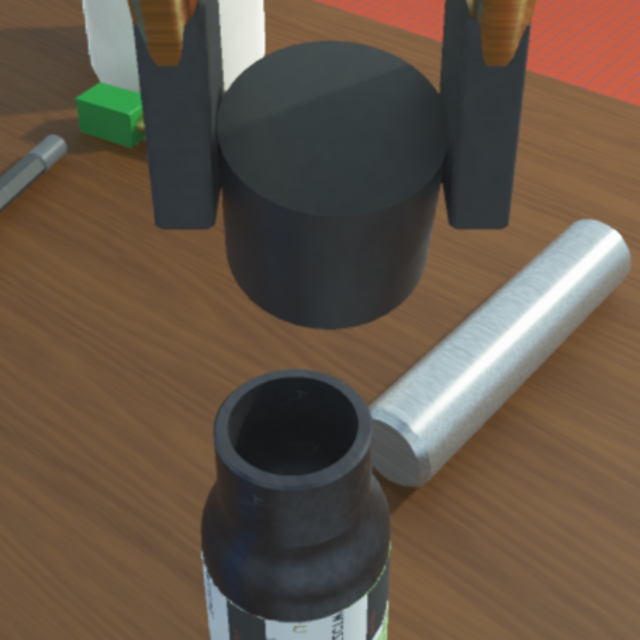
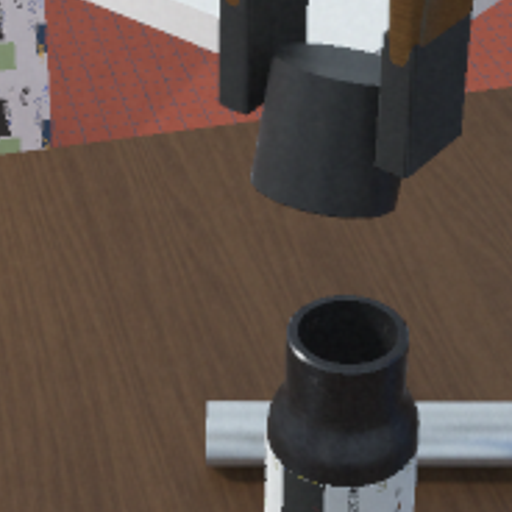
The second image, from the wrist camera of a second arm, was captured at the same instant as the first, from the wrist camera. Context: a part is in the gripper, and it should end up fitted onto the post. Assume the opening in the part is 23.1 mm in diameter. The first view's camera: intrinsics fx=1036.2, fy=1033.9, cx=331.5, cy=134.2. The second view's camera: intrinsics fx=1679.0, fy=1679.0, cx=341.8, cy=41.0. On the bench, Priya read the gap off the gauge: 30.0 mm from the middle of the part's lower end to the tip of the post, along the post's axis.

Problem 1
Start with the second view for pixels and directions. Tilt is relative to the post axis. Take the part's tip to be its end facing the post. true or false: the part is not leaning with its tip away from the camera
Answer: true
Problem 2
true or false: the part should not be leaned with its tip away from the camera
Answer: false
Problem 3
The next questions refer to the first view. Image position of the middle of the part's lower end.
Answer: (326, 241)
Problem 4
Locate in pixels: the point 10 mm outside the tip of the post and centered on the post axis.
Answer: (291, 371)
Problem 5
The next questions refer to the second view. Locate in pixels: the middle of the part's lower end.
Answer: (323, 192)
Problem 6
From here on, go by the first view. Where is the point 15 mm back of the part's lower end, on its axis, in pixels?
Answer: (331, 169)
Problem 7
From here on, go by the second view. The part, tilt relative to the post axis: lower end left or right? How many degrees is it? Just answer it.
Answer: 8° left
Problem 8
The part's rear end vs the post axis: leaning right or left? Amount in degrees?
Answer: 8° right
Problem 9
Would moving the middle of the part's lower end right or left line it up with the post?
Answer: right
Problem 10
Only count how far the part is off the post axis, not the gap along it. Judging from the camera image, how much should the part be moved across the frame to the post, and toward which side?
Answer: 6 mm toward the right
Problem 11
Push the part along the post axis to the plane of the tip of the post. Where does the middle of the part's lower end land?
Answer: (317, 329)
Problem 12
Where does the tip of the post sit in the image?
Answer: (348, 331)
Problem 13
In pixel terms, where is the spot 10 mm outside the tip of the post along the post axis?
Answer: (350, 287)
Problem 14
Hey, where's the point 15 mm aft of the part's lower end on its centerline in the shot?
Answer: (338, 110)
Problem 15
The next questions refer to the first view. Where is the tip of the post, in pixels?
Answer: (293, 423)
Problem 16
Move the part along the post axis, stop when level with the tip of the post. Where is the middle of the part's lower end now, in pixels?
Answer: (327, 409)
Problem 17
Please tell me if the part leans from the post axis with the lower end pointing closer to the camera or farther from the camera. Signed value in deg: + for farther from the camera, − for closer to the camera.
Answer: 18
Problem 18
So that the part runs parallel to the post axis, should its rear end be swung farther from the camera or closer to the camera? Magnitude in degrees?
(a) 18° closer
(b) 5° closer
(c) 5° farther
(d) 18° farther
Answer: d
